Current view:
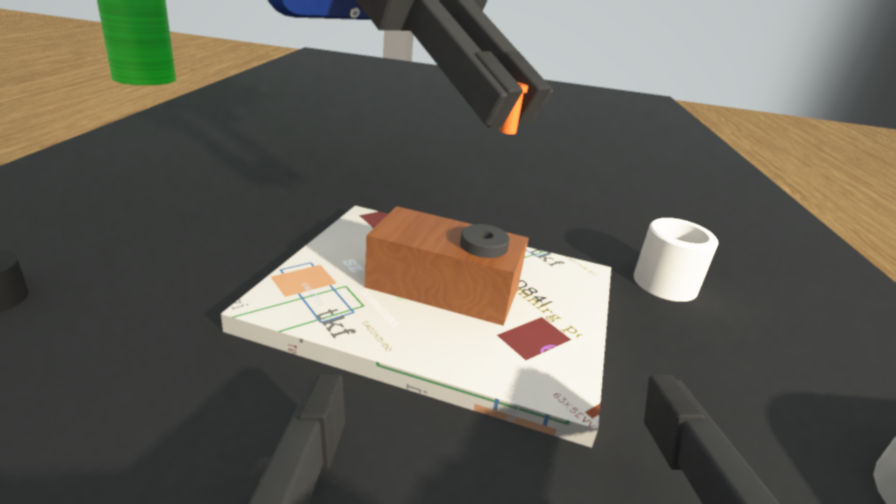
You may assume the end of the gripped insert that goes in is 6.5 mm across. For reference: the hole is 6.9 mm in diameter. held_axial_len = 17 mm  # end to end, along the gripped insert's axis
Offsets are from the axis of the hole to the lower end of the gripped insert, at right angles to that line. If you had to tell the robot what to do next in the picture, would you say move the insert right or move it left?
I'd say move it left.
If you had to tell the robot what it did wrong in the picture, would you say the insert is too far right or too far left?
I'd say it's too far right.
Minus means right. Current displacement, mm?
-2.0 mm
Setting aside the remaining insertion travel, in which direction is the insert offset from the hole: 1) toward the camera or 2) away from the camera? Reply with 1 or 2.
1
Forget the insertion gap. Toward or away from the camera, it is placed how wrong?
Too much toward the camera
